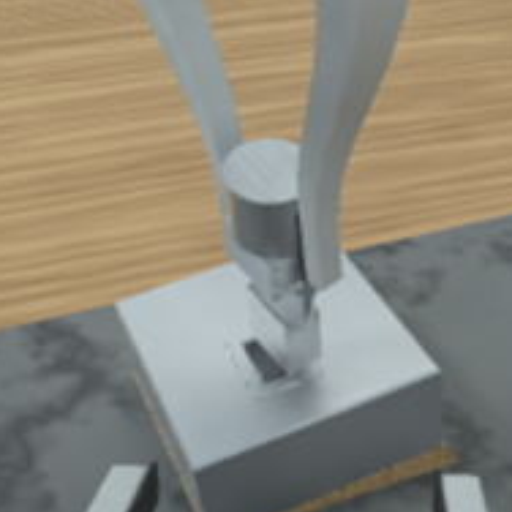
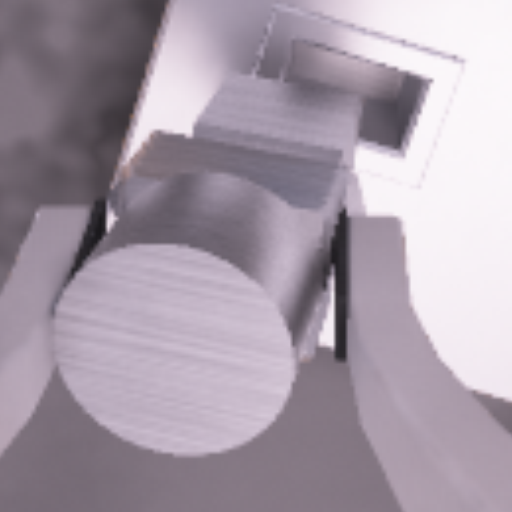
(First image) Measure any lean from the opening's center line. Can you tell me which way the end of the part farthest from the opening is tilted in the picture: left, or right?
Right

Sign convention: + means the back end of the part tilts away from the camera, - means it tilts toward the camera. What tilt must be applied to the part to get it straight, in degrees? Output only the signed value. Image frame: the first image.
+9

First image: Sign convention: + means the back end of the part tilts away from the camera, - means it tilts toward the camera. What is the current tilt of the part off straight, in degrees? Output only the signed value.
-9

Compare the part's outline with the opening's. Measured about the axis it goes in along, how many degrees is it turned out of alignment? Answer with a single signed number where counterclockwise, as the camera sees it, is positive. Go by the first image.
+10 degrees

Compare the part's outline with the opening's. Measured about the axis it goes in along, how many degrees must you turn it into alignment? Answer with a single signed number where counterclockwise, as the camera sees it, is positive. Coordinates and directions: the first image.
-10 degrees

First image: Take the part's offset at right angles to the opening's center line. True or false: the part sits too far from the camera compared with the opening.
False

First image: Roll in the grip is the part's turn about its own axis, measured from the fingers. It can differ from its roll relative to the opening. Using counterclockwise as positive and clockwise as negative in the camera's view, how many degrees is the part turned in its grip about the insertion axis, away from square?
-7°

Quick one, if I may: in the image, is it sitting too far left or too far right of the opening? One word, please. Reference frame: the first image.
right
